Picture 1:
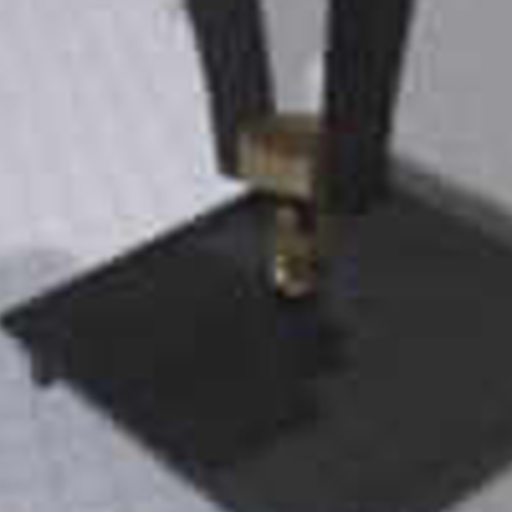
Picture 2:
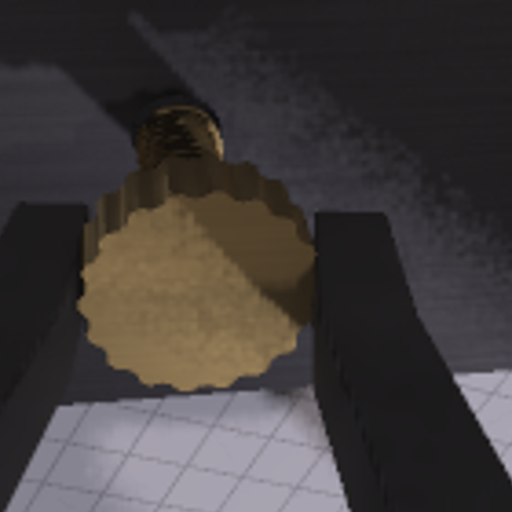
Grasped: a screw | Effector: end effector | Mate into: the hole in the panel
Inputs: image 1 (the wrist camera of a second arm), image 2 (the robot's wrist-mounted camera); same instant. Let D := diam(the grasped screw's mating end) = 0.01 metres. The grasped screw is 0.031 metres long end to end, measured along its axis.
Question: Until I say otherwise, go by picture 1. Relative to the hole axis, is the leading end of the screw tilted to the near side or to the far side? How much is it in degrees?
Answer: Near side, 6°

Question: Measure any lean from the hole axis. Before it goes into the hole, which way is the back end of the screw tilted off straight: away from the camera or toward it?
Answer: The back end is tilted 6° away from the camera.

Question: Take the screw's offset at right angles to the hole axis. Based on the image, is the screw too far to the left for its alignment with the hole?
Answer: No

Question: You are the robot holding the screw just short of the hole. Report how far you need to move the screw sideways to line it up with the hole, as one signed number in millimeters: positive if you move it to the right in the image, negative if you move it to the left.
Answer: -1 mm

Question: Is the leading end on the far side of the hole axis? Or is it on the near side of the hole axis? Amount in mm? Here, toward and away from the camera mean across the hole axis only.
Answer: Far side, 1 mm

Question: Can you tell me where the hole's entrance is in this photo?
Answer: x=294, y=292

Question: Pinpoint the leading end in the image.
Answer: x=296, y=280

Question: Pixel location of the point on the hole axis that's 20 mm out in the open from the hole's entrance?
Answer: x=287, y=207

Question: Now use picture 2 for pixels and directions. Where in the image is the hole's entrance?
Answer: x=175, y=132

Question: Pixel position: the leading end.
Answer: x=177, y=139

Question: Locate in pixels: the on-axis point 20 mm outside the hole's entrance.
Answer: x=191, y=246

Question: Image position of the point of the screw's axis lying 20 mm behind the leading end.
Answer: x=192, y=233

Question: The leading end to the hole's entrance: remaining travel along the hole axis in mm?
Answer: 3 mm

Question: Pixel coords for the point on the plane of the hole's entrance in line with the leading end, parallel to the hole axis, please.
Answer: x=175, y=125

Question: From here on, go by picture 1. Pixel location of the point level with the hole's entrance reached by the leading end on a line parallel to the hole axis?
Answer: x=297, y=290
